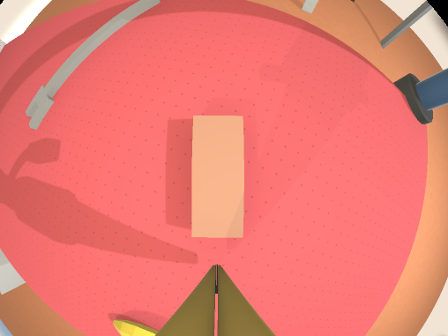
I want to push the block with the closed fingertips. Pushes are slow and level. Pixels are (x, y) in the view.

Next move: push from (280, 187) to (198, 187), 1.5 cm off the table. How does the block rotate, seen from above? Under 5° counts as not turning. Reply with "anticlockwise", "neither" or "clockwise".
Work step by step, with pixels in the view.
In the view, it goes mostly left.
The center of mass is at (217, 175).
The push's line passes below the center of mass.
Pushing left, below the center of mass, turns it clockwise.
Answer: clockwise
